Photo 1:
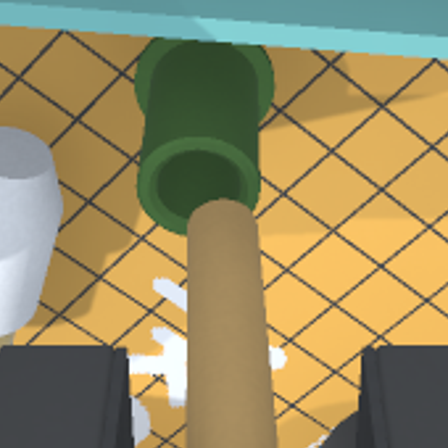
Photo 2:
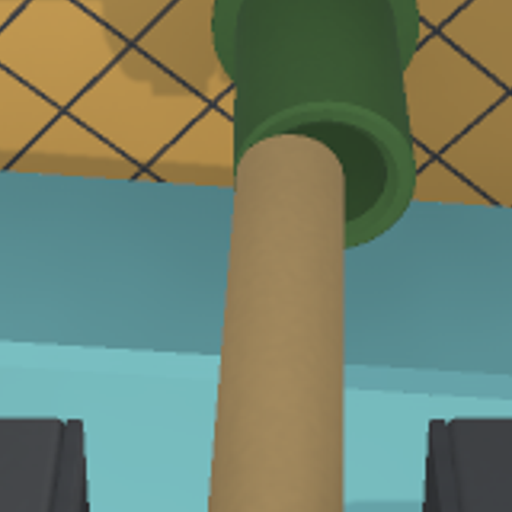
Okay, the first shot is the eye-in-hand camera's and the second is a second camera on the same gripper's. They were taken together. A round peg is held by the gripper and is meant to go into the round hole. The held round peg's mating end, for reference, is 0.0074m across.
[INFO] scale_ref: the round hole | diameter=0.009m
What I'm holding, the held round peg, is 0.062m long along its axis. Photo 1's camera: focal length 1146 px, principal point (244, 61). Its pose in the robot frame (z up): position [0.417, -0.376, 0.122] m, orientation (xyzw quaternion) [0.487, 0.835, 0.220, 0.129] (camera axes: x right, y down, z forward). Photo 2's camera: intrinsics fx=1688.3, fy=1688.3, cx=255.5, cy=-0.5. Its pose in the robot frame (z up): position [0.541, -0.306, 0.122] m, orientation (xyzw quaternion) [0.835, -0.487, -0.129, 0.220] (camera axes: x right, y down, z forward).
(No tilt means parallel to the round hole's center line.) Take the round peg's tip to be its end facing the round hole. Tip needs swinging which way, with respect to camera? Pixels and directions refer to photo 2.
Away from the camera.

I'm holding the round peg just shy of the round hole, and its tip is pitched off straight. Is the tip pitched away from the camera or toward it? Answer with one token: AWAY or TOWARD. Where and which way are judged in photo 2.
TOWARD

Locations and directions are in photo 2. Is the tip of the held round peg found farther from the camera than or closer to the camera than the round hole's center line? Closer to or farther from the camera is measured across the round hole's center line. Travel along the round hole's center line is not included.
Closer

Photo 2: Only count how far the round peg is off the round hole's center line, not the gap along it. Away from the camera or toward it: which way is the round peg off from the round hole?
toward

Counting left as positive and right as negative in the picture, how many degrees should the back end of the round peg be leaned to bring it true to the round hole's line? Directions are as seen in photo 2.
-2.6°

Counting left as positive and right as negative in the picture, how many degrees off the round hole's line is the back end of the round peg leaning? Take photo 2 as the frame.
2.6°
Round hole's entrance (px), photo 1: (198, 190)
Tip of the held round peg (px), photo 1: (222, 229)
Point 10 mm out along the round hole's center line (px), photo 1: (194, 250)
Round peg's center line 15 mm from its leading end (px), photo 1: (226, 322)
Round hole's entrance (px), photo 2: (324, 181)
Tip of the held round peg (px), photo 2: (289, 177)
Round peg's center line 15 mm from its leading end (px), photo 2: (283, 329)
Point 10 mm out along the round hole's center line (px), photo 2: (330, 270)
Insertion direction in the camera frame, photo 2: [0.00, -0.49, 0.87]
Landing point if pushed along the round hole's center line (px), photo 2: (289, 151)
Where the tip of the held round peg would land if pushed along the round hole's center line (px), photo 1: (223, 210)

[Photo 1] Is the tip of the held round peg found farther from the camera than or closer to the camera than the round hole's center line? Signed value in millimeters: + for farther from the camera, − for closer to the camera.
+2.5

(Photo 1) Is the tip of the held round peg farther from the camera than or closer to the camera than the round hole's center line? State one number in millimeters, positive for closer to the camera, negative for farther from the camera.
-2.5

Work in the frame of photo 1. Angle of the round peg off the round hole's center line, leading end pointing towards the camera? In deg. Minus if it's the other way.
-2.9

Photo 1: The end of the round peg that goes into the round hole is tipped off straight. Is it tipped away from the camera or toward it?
away

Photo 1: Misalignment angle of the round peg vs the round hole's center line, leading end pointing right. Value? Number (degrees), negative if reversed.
-2.3

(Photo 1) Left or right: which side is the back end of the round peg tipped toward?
Right
